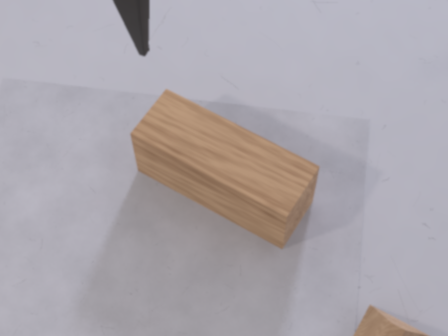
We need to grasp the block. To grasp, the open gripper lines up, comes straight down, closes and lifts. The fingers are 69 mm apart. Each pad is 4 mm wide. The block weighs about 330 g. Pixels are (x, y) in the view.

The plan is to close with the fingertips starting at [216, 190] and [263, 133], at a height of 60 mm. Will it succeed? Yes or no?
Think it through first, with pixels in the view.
Way in: clear.
The fingers overlap it by 3 mm from their tips.
Width at the pads: 56 mm
Once gripped, the pads press on it head-on.
Weight: about 330 g
Center of mass: [224, 168], 18 mm horizontally from the middle of where it's gripped
The pads can hold that.
Answer: Yes
